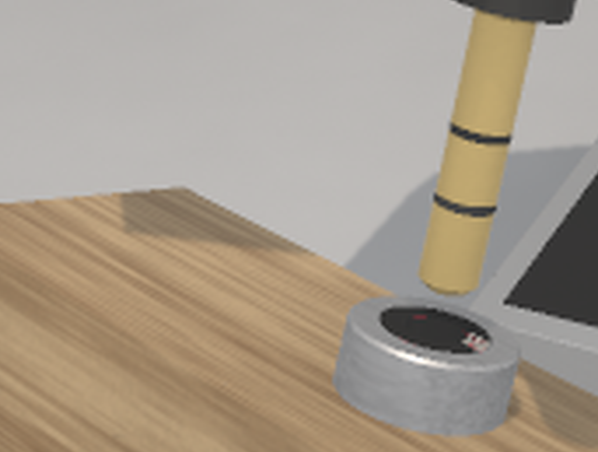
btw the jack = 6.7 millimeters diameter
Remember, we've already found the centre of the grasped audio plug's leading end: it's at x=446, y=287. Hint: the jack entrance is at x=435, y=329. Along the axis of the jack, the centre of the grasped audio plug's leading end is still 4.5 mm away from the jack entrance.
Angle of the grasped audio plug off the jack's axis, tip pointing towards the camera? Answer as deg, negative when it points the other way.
-2
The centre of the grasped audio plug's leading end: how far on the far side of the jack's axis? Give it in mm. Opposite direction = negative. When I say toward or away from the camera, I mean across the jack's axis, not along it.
+0.1
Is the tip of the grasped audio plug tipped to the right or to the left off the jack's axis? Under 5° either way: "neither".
neither
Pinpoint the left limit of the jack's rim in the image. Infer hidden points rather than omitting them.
x=403, y=321
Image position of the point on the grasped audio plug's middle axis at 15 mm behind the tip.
x=476, y=149
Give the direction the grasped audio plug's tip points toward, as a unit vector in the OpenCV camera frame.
[-0.21, 0.96, 0.20]
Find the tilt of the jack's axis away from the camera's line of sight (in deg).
70°
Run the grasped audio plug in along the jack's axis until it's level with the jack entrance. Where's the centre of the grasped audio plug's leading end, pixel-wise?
x=436, y=329
